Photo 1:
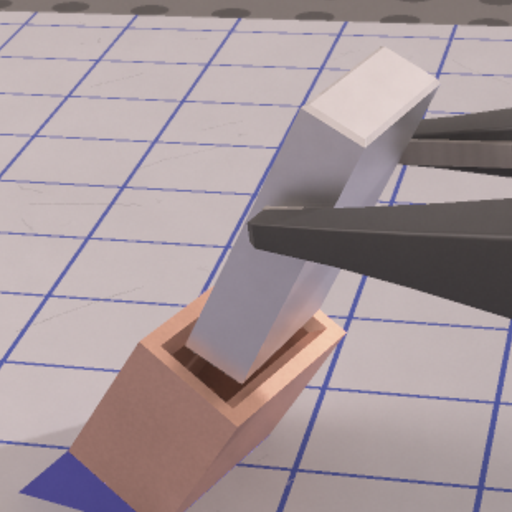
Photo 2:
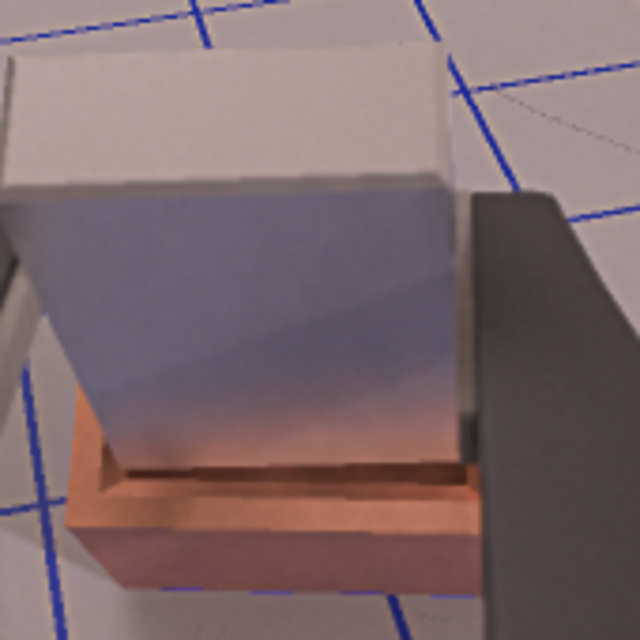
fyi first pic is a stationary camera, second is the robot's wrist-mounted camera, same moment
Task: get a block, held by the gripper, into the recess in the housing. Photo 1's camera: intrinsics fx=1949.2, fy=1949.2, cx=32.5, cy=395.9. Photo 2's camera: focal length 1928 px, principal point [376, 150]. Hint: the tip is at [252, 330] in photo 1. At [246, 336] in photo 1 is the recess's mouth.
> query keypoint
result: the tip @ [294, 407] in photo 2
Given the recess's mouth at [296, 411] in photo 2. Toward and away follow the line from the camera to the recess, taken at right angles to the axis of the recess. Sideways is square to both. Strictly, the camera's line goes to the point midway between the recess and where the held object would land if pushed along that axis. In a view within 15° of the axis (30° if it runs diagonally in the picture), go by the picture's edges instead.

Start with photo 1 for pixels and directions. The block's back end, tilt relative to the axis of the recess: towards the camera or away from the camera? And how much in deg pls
0.8 degrees away
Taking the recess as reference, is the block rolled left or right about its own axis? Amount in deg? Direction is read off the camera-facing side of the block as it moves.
2.4 degrees right
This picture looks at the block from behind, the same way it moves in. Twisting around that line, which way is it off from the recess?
Counterclockwise.
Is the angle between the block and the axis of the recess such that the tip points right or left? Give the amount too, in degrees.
6.6 degrees right
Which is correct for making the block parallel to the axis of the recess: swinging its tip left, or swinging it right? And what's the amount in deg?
6.6 degrees left
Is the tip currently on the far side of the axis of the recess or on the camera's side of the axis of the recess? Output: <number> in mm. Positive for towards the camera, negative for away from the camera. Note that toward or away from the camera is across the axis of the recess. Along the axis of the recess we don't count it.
0.0
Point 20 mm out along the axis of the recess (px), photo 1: [300, 259]
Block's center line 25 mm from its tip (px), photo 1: [307, 222]
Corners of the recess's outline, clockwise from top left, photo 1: [174, 348], [262, 281], [314, 325], [229, 396]
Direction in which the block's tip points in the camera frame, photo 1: [-0.30, 0.71, 0.64]
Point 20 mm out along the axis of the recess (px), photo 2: [273, 345]
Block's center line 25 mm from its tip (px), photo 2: [264, 289]
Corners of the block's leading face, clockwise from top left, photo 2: [138, 361], [453, 352], [455, 455], [132, 463]
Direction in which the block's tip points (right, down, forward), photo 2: [0.06, 0.50, 0.86]
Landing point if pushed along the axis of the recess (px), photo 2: [296, 413]
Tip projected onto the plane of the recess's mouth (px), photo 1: [247, 337]
